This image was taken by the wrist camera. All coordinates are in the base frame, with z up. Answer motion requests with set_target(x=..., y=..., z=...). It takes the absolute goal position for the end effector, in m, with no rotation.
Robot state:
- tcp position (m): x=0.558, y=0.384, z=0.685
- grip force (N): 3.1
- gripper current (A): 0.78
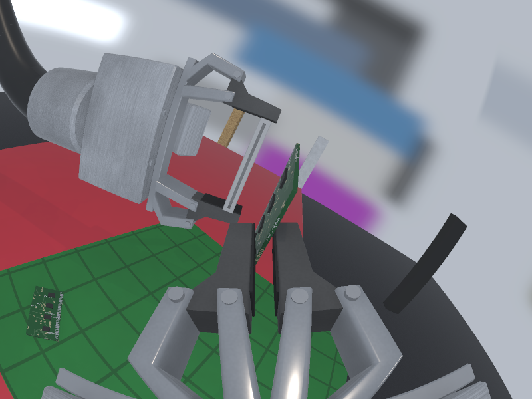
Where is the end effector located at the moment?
x=0.558, y=0.384, z=0.685

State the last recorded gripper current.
0.78 A
